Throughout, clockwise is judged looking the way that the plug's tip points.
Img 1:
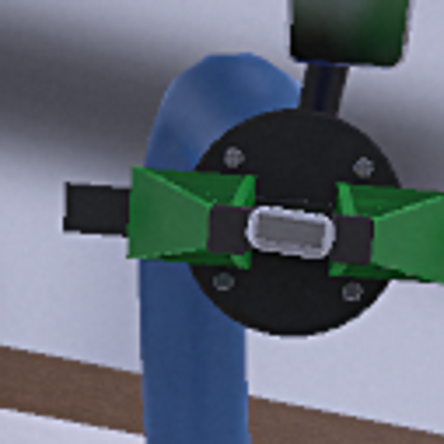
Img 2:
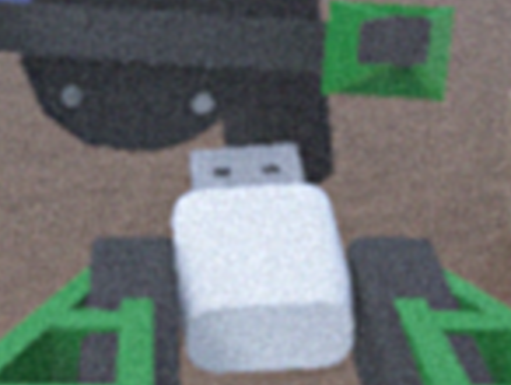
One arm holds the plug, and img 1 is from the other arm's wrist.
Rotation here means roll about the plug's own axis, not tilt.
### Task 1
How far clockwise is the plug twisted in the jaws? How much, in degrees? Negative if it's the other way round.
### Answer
-4

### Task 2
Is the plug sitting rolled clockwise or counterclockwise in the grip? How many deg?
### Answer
Counterclockwise, 4 deg
